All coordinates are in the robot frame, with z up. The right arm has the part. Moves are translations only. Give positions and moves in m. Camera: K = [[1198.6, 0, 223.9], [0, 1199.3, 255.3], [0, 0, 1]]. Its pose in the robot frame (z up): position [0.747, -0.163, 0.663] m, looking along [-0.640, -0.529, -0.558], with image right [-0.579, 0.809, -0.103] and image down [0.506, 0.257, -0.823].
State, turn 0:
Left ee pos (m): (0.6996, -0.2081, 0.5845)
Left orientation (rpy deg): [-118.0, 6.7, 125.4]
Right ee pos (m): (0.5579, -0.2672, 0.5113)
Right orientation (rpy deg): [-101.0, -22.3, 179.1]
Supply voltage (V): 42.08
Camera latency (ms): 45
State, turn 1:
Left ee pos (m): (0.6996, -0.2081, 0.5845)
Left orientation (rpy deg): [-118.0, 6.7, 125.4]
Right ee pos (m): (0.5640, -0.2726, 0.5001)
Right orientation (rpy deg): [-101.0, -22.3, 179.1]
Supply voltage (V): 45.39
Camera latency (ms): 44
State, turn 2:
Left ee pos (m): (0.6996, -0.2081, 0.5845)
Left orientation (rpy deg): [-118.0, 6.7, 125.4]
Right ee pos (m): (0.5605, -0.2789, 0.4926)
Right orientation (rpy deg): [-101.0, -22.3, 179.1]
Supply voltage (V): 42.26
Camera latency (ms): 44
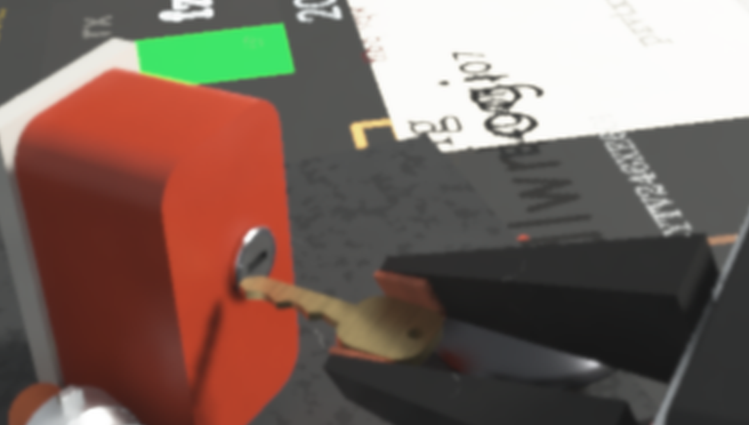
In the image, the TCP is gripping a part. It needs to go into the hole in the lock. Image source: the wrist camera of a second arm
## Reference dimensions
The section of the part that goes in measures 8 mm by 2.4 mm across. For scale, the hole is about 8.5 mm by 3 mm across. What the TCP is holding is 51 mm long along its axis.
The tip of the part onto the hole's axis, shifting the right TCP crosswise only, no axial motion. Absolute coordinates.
(0.5501, -0.2789, 0.4923)
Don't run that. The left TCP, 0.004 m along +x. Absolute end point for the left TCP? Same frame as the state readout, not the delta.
(0.7036, -0.2081, 0.5845)
